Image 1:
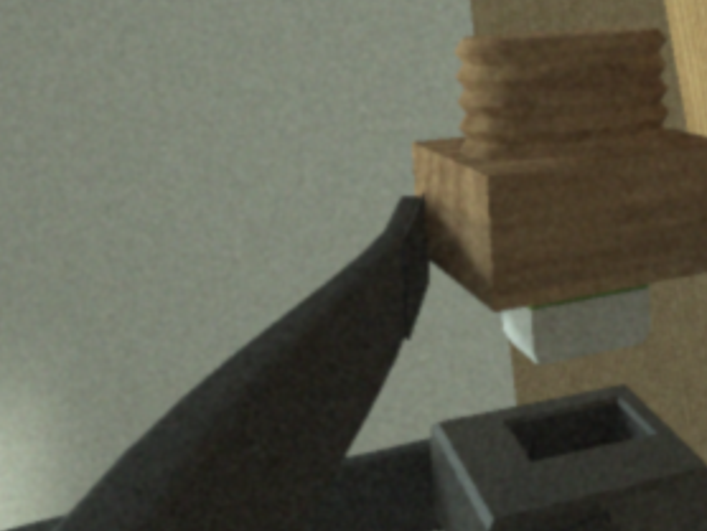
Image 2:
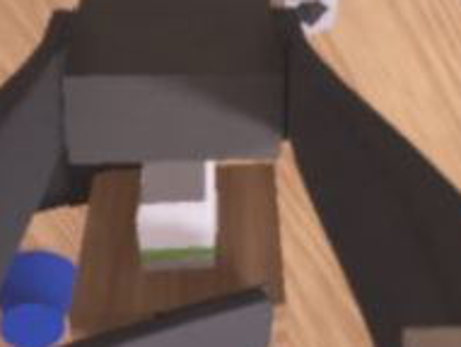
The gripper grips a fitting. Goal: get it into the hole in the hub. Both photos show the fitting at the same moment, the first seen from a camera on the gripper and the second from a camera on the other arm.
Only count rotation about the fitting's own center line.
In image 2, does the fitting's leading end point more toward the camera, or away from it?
Toward
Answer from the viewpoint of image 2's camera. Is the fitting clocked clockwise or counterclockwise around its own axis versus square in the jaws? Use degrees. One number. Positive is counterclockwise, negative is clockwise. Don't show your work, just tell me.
-24
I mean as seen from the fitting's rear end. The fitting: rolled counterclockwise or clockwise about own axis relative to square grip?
Counterclockwise
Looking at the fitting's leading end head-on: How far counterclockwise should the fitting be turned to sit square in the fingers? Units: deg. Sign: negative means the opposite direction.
+24
